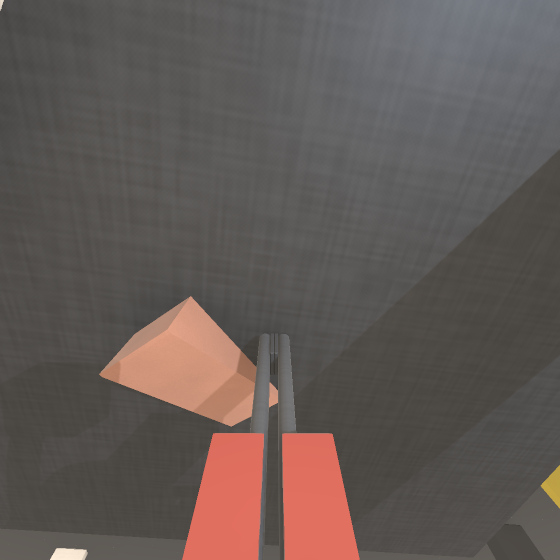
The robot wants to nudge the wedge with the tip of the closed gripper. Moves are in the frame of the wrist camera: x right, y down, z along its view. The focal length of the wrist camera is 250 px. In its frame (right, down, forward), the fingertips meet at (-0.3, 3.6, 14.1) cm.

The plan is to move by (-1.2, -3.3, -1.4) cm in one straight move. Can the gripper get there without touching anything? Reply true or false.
true
